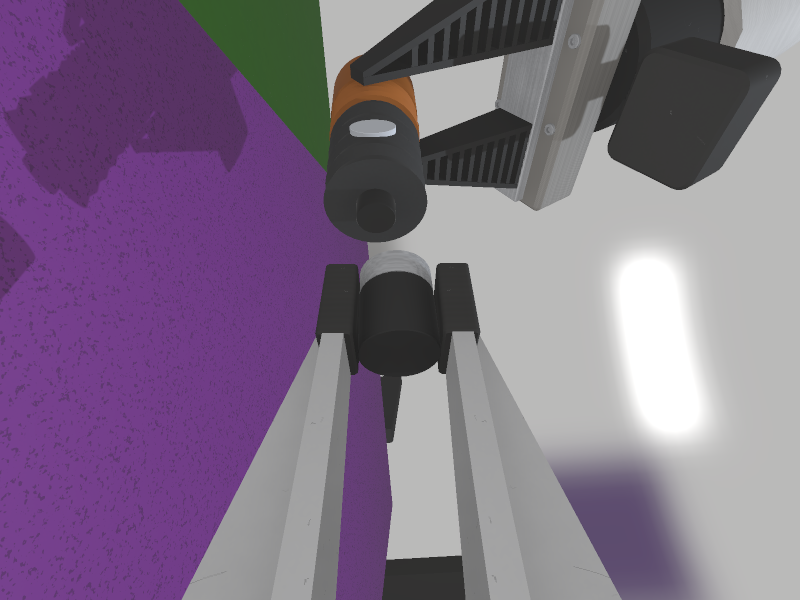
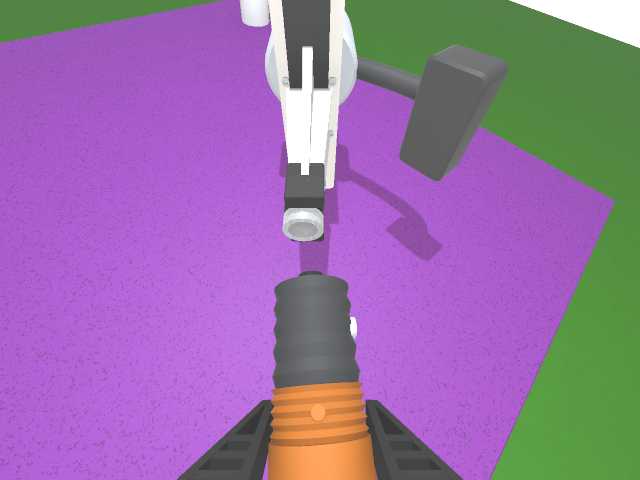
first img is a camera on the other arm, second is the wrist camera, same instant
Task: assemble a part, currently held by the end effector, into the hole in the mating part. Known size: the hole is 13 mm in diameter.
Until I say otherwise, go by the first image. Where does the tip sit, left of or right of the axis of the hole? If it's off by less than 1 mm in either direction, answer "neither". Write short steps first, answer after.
Tip at (376, 218), hole at (395, 276)
Gap along the axis ≈ 19.7 mm
Pushed straight in, it lands at (376, 267)
Its miss has a component of 18.5 px left
Scale that way ≈ 3.97 px/mm
Offset = 18.5 / 3.97 = 4.7 mm
So: left
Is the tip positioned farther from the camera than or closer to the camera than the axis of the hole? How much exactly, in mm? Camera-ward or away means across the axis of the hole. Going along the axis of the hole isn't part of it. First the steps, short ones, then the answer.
The first image: tip at (376, 218), hole at (395, 276)
The second image: tip at (310, 276), hole at (303, 230)
Let g be the gap along the axis, d the offset away from the first image's camera, and s the offset to the right in the first image
s ≈ -4.7 mm
In the first image it looks 16.6 mm out along the axis: 0.71 g - 0.71 d - 0.02 s = 16.6
In the second image it looks 4.0 mm across the axis (right is positive): -1.0 d - 0.08 s = 4.0
Solving: g = 19.6 mm, d = -3.6 mm
So: 3.6 mm closer
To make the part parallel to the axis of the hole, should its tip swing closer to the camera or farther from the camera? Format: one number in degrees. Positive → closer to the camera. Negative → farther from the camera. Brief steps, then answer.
Tip at (376, 218)
50 mm back along its center line: (374, 125)
If it were straight, that would be at (375, 135)
The difference has a component of 9.6 px closer to the camera
At about 2.72 px/mm, that's 9.6 / 2.72 = 3.5 mm
Its back end leans asin(3.5 / 50) = 4° that way, so its tip points farther from the camera
So: 4
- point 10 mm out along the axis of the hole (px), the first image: (394, 251)
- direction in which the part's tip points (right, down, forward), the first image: [0.05, 0.79, -0.61]
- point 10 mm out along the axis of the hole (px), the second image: (302, 250)
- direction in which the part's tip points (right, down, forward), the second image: [-0.07, -0.85, 0.52]
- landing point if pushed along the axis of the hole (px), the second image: (311, 236)
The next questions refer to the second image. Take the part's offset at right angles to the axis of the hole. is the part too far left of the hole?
no
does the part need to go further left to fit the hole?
yes
